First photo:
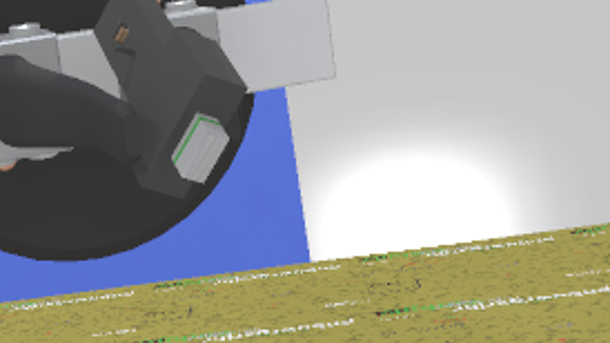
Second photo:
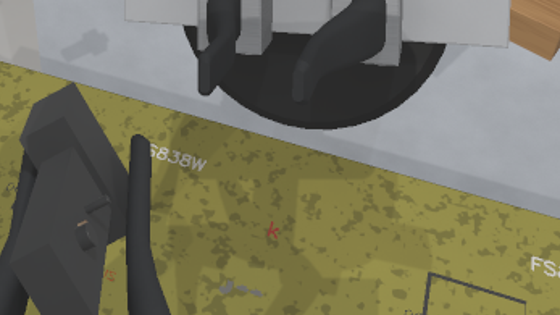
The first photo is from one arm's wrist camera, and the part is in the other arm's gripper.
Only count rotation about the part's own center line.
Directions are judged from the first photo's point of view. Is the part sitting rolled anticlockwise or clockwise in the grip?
Clockwise

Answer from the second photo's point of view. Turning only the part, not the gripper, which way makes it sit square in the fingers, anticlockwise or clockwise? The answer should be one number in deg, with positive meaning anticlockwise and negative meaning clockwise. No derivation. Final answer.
-29.5

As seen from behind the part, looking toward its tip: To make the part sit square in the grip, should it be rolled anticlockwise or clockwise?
Clockwise

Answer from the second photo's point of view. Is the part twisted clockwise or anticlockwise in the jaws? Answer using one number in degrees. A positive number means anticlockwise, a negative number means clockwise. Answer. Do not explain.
29.5
